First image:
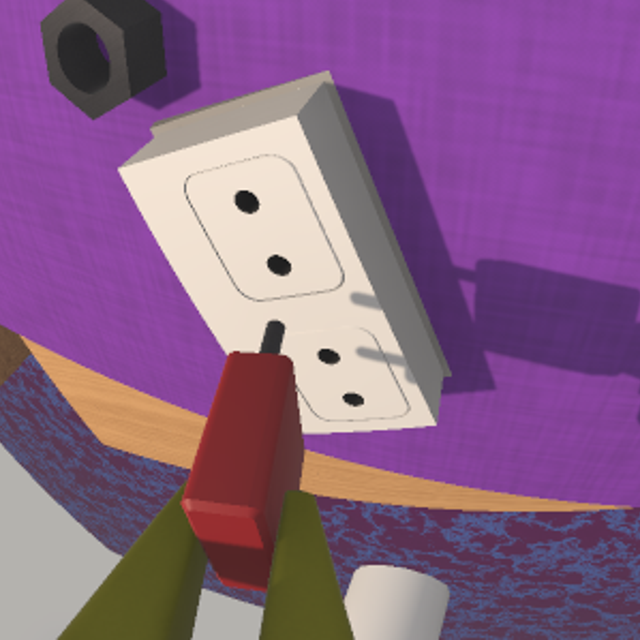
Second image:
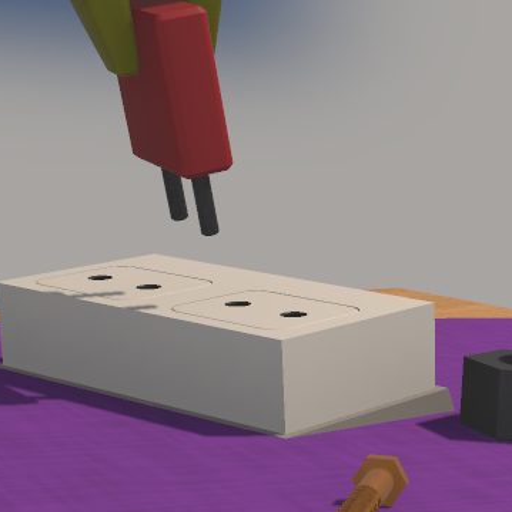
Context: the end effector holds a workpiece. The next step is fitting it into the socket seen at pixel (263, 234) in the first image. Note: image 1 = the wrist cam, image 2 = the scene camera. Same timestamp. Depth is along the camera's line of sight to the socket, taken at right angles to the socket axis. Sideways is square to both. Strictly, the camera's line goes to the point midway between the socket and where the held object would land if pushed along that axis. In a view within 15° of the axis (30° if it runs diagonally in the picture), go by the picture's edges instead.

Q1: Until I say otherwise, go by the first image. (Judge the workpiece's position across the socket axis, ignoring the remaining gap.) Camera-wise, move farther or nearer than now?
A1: Nearer
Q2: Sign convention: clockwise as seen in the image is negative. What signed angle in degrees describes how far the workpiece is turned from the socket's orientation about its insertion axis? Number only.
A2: -20
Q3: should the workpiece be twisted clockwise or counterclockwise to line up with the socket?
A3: counterclockwise
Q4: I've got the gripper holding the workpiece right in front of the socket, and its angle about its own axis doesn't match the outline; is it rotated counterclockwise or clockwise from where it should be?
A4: It's rotated 20° clockwise from where it should be.
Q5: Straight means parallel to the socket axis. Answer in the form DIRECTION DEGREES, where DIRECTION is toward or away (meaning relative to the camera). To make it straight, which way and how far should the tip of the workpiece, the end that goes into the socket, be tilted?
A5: toward 7
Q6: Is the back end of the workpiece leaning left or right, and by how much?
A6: Right, 7°
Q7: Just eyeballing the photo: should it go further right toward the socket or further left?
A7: It should go further left.
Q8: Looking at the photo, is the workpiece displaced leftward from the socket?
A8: No
